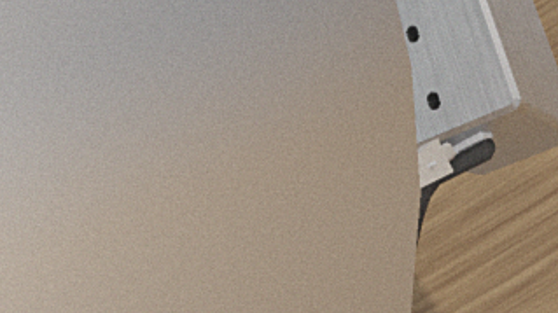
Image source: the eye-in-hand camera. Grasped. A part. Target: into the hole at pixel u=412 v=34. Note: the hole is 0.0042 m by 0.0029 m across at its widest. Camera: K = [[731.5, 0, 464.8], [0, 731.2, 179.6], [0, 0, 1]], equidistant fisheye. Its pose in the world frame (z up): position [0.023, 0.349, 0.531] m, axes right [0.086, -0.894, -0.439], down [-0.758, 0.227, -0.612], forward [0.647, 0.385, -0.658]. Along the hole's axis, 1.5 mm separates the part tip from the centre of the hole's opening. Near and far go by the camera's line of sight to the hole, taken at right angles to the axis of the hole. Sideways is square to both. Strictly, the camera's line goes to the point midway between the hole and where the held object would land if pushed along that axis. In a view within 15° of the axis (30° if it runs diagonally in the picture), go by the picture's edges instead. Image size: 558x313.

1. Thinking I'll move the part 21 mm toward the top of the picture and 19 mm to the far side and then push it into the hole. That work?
No. Tilt the part's back end 11° toward the top of the picture and 13° to the far side, pivoting on its tip. Turn it 2° clockwise, as seen from its back end. Then make that move, and guide it straight in.

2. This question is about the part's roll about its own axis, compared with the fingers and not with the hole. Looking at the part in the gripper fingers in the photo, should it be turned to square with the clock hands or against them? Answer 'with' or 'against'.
with

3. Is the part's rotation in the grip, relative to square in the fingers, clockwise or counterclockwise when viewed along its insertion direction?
Counterclockwise

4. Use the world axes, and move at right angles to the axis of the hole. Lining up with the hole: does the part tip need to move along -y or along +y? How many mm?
4 mm +y

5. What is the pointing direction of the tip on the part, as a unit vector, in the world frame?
[0.80, 0.10, -0.60]

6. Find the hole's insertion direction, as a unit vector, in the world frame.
[0.59, 0.03, -0.81]

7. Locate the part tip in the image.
[448, 151]

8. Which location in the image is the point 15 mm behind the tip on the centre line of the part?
[427, 165]

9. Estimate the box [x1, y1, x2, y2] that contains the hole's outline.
[406, 25, 419, 43]

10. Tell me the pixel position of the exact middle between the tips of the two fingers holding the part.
[370, 214]

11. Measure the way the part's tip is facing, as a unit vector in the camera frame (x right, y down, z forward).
[0.24, -0.21, 0.95]

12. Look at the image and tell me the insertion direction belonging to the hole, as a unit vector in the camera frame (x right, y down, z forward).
[0.38, 0.06, 0.92]

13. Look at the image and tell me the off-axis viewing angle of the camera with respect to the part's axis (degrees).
19

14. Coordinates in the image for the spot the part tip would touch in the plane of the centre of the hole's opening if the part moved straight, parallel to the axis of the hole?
[451, 151]

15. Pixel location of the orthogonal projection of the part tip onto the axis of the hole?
[409, 32]

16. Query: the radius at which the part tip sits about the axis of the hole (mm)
28
